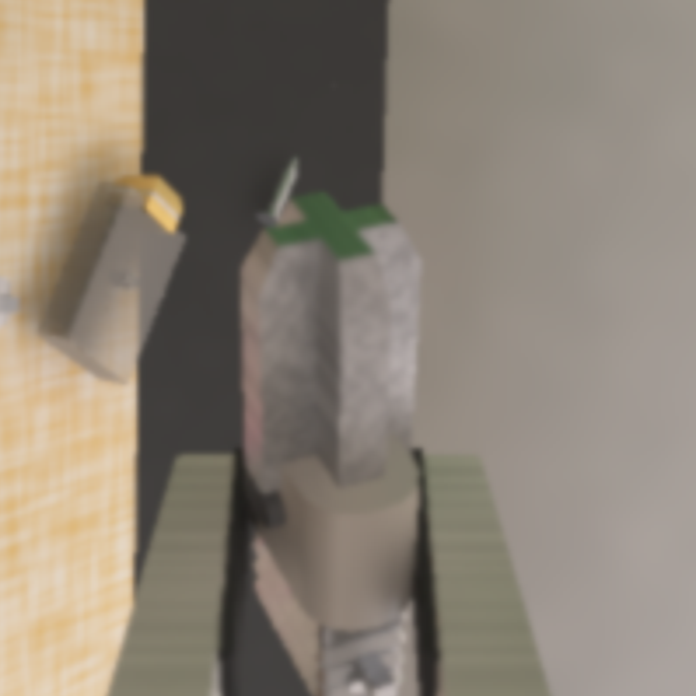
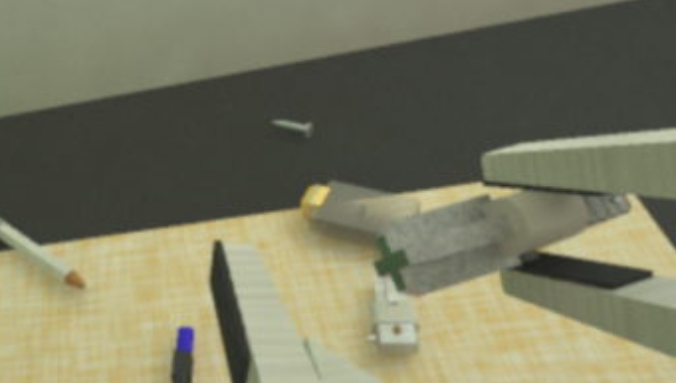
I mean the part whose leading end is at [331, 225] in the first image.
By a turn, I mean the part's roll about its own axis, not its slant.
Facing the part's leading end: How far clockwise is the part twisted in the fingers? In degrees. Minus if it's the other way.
-23
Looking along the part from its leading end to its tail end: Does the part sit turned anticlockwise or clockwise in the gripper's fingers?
anticlockwise
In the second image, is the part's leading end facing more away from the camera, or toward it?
toward
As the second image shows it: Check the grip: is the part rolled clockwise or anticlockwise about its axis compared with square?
anticlockwise
